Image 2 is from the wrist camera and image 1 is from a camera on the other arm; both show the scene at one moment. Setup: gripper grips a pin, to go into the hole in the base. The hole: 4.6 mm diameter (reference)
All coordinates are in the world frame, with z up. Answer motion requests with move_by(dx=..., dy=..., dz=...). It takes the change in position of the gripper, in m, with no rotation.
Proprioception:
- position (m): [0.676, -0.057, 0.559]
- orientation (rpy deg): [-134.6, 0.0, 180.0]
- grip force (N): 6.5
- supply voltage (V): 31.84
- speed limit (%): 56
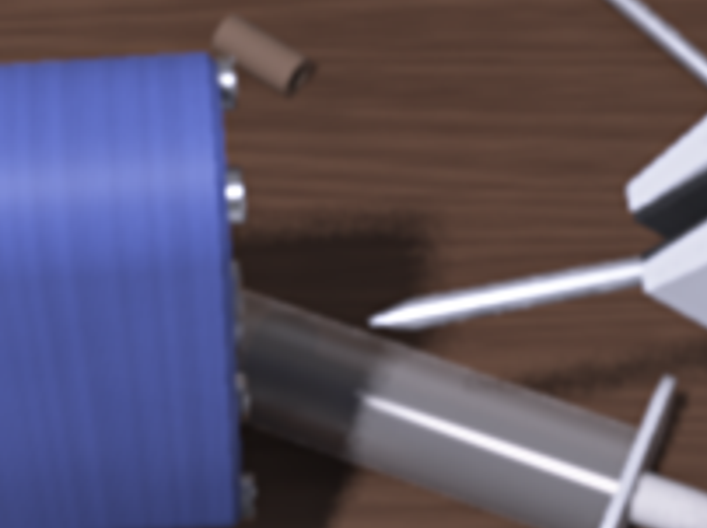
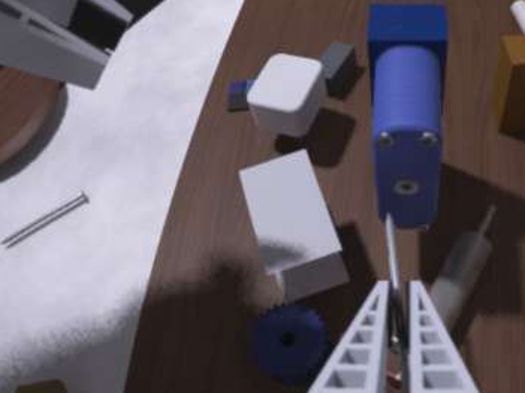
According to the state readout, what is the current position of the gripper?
[0.676, -0.057, 0.559]

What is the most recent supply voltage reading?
31.84 V

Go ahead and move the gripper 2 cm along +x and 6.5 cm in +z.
move_by(dx=0.020, dy=0.000, dz=0.065)
